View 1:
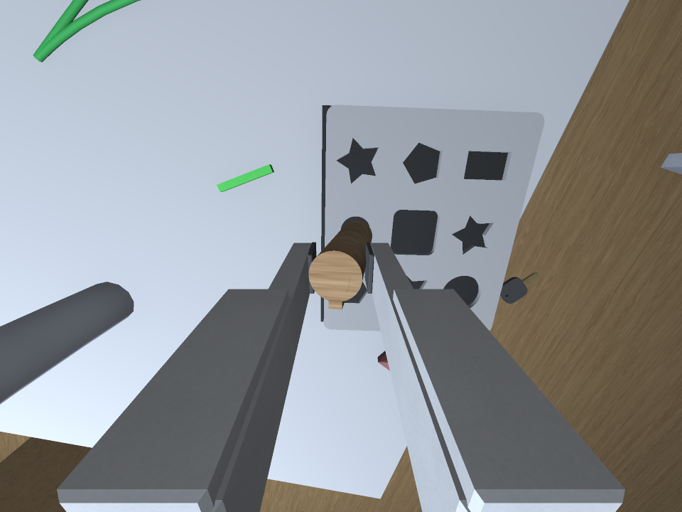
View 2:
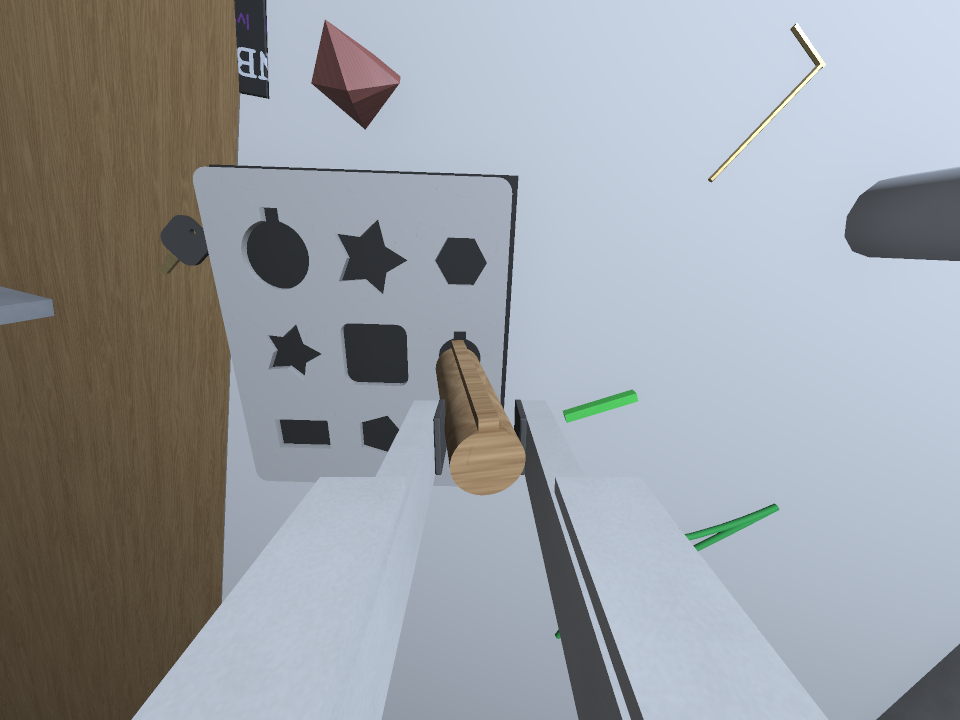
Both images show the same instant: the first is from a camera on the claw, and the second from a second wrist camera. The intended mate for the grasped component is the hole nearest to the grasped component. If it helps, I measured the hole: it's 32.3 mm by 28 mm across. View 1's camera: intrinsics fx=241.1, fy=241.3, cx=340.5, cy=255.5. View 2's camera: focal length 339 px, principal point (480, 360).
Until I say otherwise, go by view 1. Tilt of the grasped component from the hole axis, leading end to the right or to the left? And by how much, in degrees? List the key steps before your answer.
Leading end at (356, 235)
50 mm back along its center line: (348, 251)
If it were straight, that would be at (361, 252)
The difference has a component of 13.2 px to the left
At about 1.5 px/mm, that's 13.2 / 1.5 = 8.8 mm
Its back end leans asin(8.8 / 50) = 10° that way, so its leading end points to the right
Answer: 10° right

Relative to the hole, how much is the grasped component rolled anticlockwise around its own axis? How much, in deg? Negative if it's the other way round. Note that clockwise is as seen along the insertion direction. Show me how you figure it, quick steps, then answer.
Across its leading end, its midline runs from (341, 235) to (372, 236)
Matched to the hole, that would run from (341, 234) to (372, 237)
So it's rolled about 2° anticlockwise
Answer: 2

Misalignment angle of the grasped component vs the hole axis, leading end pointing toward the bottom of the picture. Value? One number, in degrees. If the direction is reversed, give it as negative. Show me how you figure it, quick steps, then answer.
Leading end at (356, 235)
50 mm back along its center line: (348, 251)
If it were straight, that would be at (361, 252)
The difference has a component of 0.5 px toward the top of the picture
At about 1.44 px/mm, that's 0.5 / 1.44 = 0.3 mm
Its back end leans asin(0.3 / 50) = 0° that way
Answer: 0

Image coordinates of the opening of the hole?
(355, 231)

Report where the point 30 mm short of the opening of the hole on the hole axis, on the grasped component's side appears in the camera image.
(357, 238)

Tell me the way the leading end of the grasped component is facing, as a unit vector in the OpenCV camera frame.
[0.17, -0.29, 0.94]

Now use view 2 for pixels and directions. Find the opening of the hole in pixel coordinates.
(459, 358)

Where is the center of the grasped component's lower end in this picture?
(457, 368)

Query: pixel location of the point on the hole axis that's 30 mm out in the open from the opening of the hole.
(456, 375)

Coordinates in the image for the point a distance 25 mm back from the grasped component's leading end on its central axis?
(463, 384)

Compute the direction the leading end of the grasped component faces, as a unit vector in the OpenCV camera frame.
[-0.17, -0.33, 0.93]

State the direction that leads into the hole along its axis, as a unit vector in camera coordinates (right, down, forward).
[0.00, -0.33, 0.95]

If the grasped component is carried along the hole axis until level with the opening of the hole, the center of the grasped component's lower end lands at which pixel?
(459, 358)

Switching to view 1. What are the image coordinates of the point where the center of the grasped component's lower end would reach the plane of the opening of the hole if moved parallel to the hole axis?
(355, 231)
